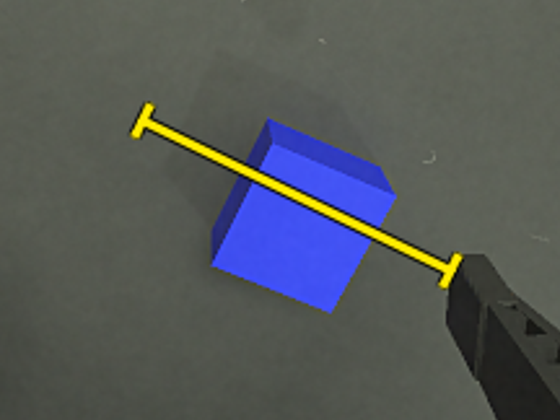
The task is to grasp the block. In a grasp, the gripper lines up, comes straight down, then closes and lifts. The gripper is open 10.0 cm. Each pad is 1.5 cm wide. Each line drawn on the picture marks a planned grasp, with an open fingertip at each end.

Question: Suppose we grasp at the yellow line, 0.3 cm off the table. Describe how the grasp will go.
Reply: It's held firmly, and lifts cleanly.
